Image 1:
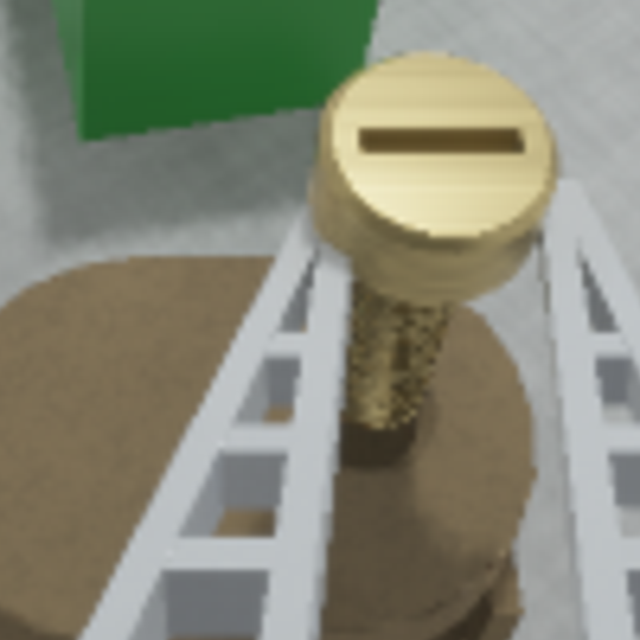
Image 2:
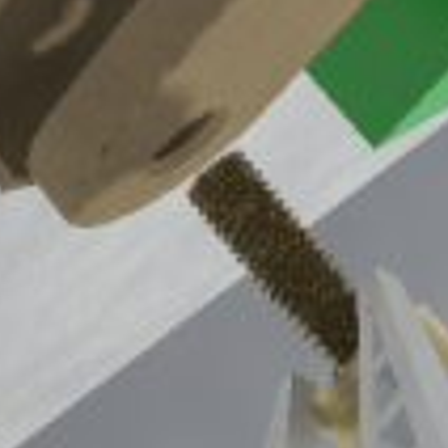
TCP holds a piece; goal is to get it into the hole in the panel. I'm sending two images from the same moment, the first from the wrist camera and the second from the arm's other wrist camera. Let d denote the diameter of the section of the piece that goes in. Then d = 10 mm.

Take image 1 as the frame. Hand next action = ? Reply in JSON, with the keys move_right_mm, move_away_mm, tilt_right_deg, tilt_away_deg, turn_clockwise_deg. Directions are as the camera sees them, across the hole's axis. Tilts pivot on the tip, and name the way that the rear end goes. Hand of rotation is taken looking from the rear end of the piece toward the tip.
{"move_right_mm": 0.0, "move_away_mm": 0.0, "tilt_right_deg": 0, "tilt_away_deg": 0, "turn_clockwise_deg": 0}
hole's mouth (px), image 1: [366, 408]
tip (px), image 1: [374, 381]
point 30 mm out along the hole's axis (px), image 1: [416, 234]
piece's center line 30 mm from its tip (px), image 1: [426, 198]
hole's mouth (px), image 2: [188, 142]
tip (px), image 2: [213, 172]
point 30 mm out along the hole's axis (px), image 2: [338, 322]
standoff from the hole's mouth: 5 mm
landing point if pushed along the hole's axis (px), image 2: [188, 142]
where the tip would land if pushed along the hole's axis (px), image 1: [366, 408]
